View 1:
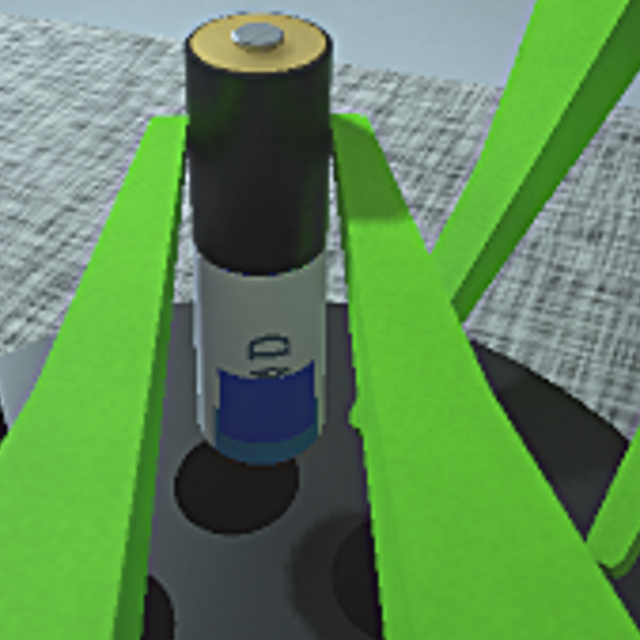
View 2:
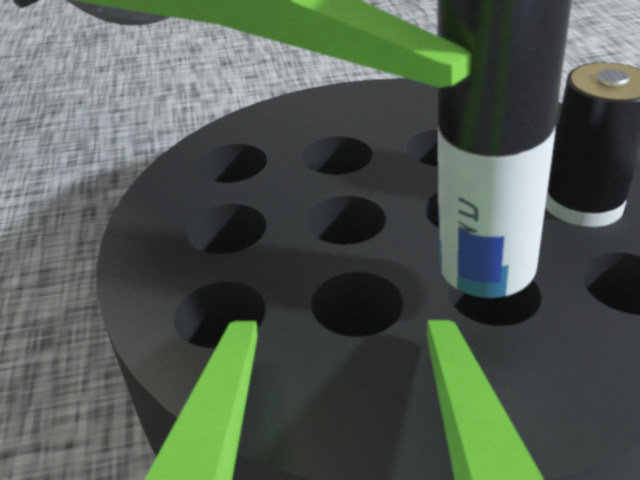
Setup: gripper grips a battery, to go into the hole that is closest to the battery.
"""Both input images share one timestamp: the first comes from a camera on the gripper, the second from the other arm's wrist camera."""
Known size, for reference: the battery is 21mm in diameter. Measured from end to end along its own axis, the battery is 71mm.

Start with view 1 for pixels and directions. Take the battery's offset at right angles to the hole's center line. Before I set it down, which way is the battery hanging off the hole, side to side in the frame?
Right
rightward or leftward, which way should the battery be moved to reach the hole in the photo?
leftward
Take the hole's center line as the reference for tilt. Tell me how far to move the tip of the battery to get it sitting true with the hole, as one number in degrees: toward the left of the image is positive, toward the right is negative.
-6°
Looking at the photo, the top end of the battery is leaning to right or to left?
right
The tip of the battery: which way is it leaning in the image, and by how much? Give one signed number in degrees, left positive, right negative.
6°
